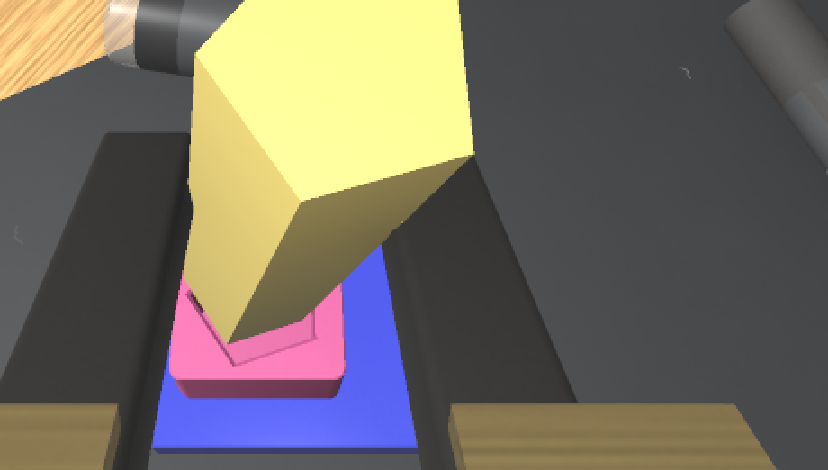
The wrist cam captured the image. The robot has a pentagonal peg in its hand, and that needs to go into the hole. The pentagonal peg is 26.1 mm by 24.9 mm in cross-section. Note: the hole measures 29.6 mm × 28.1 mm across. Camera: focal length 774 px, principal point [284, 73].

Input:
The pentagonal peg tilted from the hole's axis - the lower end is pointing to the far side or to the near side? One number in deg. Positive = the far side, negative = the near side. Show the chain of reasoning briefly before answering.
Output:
Lower end at [249, 279]
50 mm back along its center line: [277, 217]
If it were straight, that would be at [236, 182]
The difference has a component of 38.1 px to the near side
At about 6.06 px/mm, that's 38.1 / 6.06 = 6.3 mm
Its upper end leans asin(6.3 / 50) = 7° that way, so its lower end points to the far side
Answer: 7
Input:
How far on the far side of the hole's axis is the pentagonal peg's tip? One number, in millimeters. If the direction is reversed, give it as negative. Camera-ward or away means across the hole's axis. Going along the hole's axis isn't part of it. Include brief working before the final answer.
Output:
Lower end at [249, 279], hole at [258, 294]
Gap along the axis ≈ 12.6 mm
Pushed straight in, it lands at [251, 296]
Its miss has a component of 1.8 px to the near side
Scale that way ≈ 4.45 px/mm
Offset = 1.8 / 4.45 = 0.4 mm
Answer: -0.4
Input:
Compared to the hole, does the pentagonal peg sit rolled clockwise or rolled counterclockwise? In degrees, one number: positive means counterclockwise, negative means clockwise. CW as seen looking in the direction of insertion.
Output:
0
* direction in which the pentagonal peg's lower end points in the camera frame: [-0.13, 0.43, 0.89]
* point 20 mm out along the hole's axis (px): [256, 265]
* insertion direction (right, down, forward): [0.00, 0.53, 0.85]
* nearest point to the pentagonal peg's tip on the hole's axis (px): [257, 276]
